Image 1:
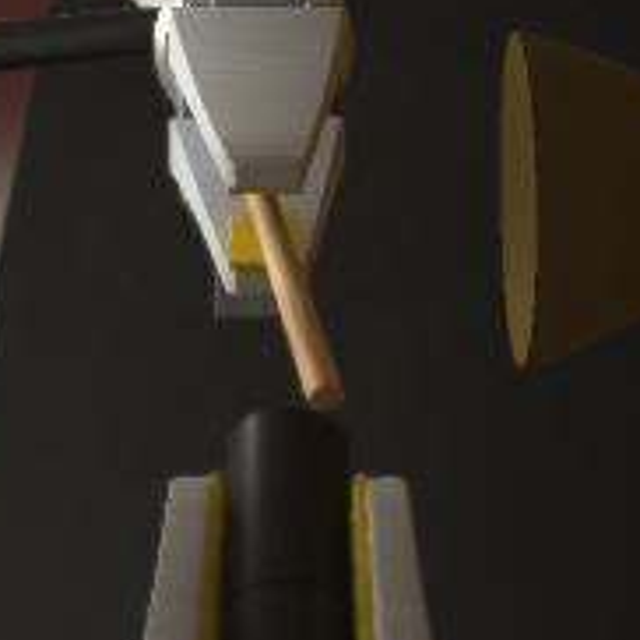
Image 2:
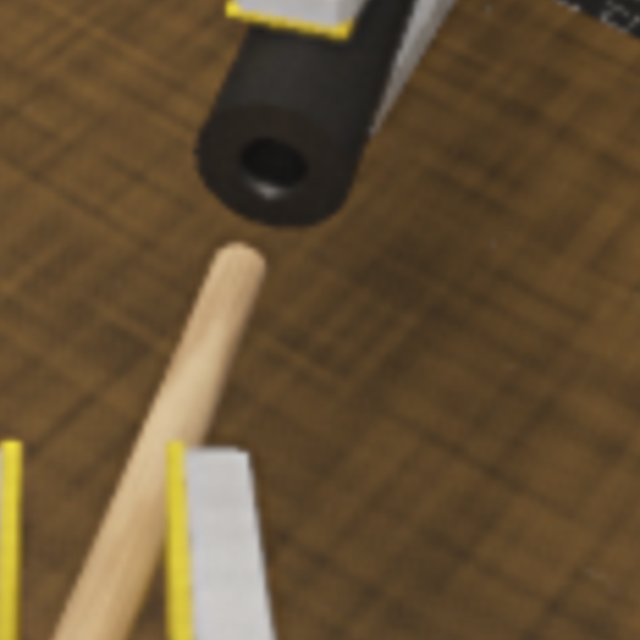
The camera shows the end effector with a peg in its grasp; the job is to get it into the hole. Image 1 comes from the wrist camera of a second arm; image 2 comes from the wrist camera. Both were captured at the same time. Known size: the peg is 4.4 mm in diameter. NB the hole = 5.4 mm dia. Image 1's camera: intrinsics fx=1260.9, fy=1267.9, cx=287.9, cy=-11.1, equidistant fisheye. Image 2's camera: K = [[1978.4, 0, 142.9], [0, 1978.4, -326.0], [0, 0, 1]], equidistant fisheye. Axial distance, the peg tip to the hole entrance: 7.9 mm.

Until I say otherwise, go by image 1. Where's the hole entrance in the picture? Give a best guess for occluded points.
[288, 448]
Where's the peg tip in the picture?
[326, 399]
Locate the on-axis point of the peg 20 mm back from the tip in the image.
[295, 302]
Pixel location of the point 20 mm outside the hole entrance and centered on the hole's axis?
[289, 335]
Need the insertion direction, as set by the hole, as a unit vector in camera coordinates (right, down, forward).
[0.00, 0.42, -0.91]
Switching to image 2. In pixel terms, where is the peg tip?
[240, 267]
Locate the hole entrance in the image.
[272, 167]
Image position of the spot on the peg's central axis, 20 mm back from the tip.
[184, 408]
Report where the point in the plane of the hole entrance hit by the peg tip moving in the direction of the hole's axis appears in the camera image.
[265, 205]
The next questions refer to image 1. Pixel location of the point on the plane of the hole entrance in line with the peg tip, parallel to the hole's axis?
[328, 446]
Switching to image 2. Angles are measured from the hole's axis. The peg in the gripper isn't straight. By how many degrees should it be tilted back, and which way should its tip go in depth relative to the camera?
11.1°, tip toward the camera
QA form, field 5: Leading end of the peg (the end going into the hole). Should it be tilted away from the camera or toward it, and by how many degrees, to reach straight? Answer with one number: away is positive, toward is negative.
-11.1°
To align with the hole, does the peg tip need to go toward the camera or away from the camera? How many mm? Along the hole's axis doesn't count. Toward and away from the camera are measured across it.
Toward, 4.4 mm
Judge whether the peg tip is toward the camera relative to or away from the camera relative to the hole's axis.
Away
